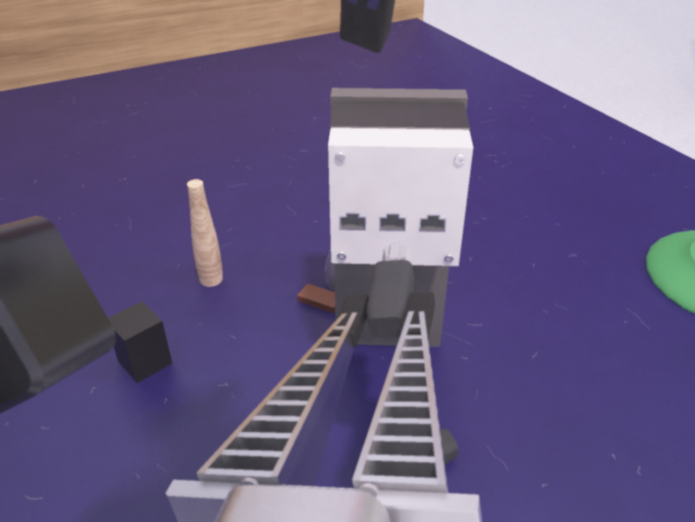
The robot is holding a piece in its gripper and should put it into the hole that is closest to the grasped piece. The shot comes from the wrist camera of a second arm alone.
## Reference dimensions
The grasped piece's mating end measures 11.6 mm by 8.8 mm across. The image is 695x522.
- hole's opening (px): [392, 224]
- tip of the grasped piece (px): [396, 251]
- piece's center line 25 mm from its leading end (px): [392, 285]
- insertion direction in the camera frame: [0.05, -0.61, 0.79]
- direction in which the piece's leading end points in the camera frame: [0.14, -0.62, 0.77]
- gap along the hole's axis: 20 mm
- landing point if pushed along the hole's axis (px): [396, 228]
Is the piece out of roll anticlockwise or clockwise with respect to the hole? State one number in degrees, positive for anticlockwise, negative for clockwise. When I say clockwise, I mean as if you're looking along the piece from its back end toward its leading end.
11
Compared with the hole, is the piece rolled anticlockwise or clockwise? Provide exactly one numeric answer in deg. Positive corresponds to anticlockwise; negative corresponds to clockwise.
11
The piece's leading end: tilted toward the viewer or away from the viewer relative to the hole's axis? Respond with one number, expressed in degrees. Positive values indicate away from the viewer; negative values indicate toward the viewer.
-1
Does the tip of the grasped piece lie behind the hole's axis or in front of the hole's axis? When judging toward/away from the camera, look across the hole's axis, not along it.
behind
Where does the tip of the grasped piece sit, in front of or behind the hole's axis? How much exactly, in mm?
2 mm behind
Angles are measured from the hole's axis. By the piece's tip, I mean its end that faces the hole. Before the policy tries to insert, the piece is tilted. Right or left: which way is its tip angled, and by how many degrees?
Right, 6 degrees
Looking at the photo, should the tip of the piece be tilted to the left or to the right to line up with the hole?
To the left.
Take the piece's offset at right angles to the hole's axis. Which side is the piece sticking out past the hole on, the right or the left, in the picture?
right
